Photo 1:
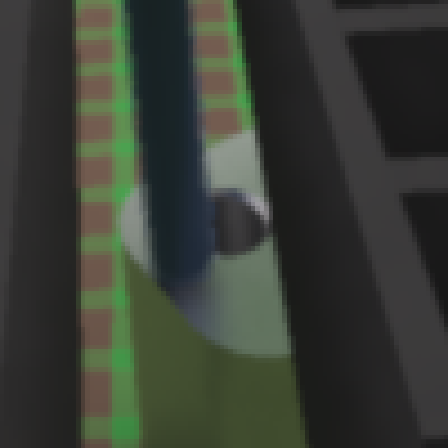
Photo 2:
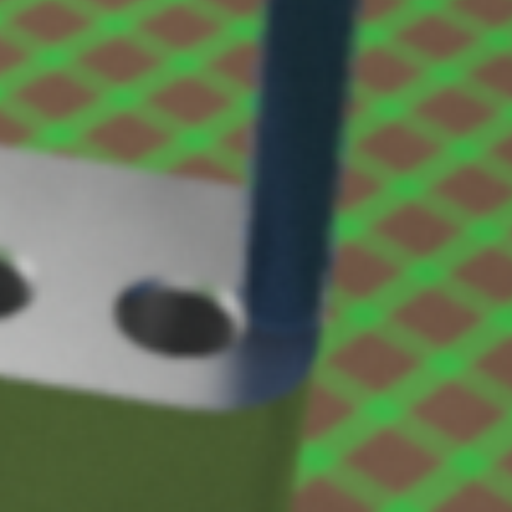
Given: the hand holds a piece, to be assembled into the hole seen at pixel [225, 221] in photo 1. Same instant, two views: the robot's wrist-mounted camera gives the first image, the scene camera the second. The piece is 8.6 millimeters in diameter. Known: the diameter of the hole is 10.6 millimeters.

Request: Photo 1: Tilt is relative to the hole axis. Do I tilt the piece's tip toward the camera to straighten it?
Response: No.

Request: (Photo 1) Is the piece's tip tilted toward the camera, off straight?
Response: Yes.
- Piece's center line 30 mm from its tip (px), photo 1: (161, 50)
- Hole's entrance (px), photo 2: (179, 316)
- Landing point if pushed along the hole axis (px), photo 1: (182, 268)
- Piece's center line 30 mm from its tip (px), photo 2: (306, 47)
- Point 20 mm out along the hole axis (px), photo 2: (202, 136)
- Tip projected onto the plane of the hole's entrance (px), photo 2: (281, 310)
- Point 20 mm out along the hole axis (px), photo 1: (217, 95)

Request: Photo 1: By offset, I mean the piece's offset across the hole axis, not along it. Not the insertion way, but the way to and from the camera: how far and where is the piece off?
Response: 7.8 mm too close to the camera

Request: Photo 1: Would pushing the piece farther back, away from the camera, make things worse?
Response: No
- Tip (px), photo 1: (182, 265)
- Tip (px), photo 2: (282, 305)
